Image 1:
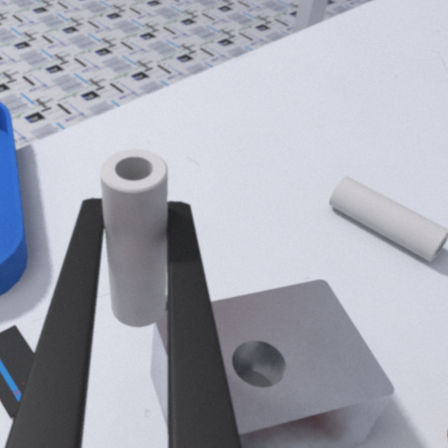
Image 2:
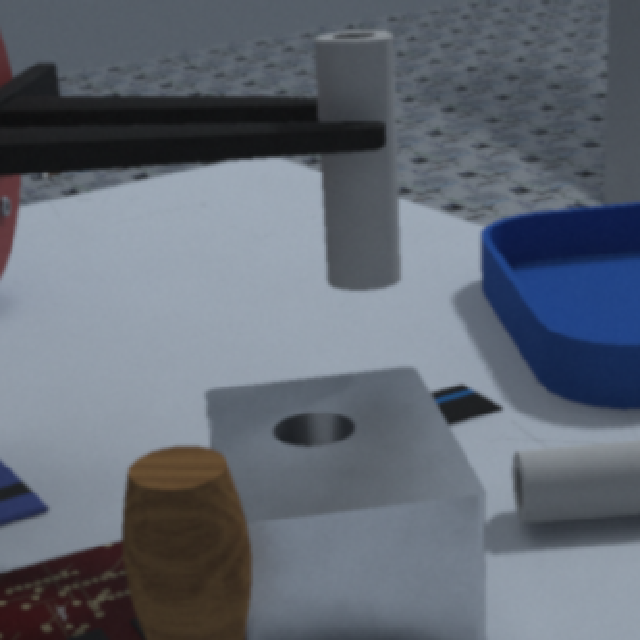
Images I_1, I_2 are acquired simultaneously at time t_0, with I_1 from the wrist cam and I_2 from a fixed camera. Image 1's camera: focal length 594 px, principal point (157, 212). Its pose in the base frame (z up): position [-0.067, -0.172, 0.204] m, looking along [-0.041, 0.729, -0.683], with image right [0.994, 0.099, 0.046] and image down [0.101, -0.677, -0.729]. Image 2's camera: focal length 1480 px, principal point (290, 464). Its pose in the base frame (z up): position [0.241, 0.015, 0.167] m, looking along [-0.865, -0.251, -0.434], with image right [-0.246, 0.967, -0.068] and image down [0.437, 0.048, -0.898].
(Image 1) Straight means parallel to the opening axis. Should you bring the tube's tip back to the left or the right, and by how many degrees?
The left, 3°

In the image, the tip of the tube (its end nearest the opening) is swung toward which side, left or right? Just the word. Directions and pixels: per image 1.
right

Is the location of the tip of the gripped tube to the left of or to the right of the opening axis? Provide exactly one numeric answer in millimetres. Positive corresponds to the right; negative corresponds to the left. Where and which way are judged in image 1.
-40.9

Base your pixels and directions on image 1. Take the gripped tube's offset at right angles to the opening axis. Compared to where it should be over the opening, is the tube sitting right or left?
left

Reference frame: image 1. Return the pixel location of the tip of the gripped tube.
(138, 304)

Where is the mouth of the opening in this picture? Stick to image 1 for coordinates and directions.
(258, 363)

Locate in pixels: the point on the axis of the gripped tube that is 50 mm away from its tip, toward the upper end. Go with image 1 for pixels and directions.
(134, 183)

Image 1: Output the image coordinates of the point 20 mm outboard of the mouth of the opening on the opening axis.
(269, 326)

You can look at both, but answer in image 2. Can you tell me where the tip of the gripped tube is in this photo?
(364, 280)

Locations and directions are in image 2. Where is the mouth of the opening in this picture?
(313, 429)

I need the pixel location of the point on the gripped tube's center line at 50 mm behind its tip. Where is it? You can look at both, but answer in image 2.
(354, 58)

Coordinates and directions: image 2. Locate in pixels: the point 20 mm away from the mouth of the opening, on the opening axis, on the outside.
(307, 341)

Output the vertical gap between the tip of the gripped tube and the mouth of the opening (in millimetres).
19.4 mm

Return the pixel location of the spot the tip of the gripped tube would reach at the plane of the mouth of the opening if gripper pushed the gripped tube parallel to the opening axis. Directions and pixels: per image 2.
(368, 358)

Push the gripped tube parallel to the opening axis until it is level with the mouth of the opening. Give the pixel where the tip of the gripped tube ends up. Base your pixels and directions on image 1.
(137, 340)

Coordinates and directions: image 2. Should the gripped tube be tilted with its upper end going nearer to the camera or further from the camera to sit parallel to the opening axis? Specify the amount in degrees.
Nearer, 3°
